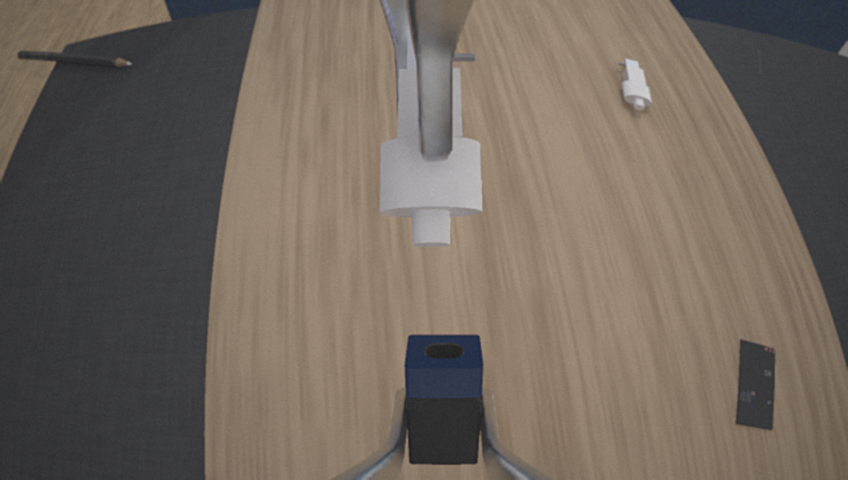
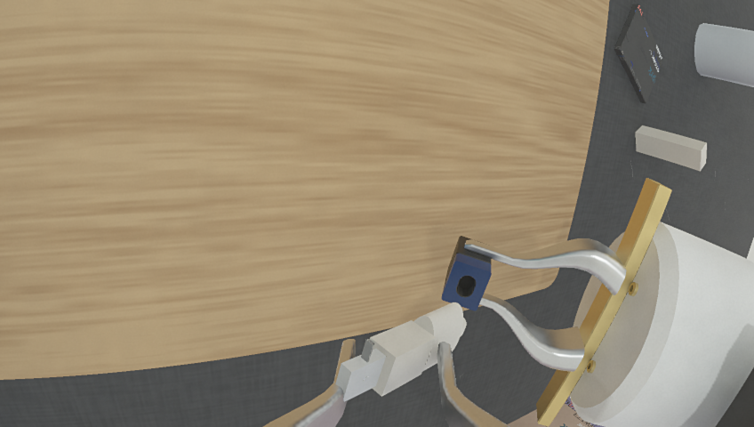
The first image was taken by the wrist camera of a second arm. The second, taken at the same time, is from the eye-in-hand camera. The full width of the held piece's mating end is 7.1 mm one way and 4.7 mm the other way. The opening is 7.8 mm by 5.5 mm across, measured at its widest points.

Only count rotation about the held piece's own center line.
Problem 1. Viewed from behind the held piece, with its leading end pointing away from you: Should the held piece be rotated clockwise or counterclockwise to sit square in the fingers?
counterclockwise

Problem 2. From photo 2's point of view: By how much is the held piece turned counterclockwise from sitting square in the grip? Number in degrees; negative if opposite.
-18
